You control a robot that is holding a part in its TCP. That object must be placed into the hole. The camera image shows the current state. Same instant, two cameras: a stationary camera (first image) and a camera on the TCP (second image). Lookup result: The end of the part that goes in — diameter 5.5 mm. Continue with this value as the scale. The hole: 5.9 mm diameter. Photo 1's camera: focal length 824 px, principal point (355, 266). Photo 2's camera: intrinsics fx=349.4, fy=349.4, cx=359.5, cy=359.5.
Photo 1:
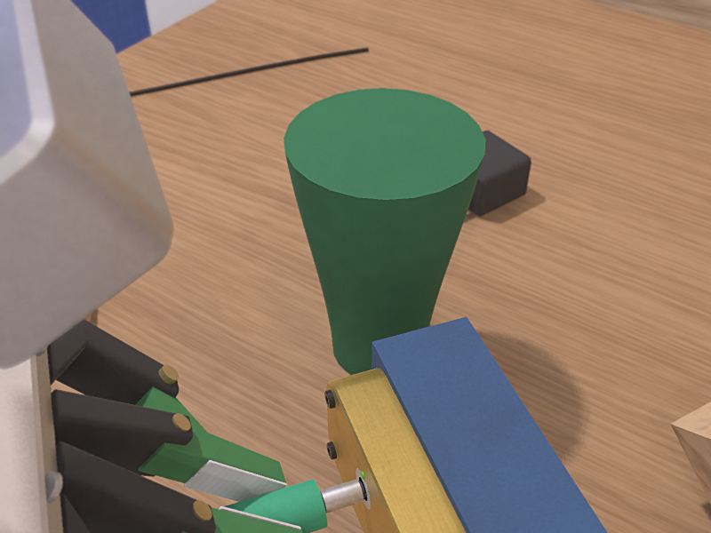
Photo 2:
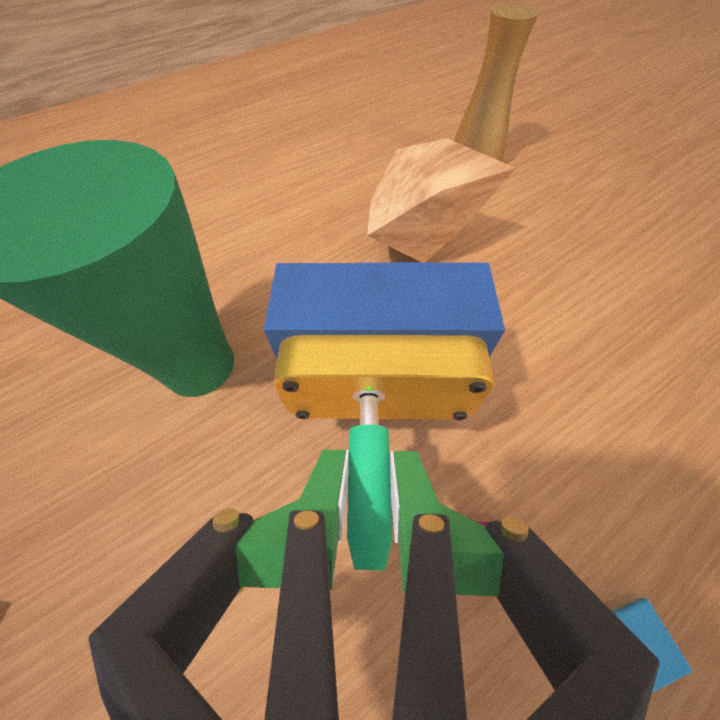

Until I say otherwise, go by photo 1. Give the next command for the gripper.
It's lined up and straight, so slide it straight in.
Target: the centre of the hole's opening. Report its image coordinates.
(363, 488)
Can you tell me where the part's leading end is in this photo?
(362, 489)
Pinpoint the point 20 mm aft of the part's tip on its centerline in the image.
(283, 514)
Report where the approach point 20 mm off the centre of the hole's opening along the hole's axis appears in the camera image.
(283, 514)
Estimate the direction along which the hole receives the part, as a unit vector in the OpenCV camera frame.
[0.94, -0.23, 0.25]
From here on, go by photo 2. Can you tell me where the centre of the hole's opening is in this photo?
(368, 396)
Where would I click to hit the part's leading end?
(368, 397)
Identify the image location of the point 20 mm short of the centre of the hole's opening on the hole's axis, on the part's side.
(368, 461)
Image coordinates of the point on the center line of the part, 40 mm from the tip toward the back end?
(369, 542)
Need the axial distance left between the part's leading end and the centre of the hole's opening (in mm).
0.2 mm
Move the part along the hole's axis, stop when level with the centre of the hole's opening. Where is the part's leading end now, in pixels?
(368, 396)
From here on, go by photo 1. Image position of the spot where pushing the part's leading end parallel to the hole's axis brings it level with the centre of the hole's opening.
(363, 489)
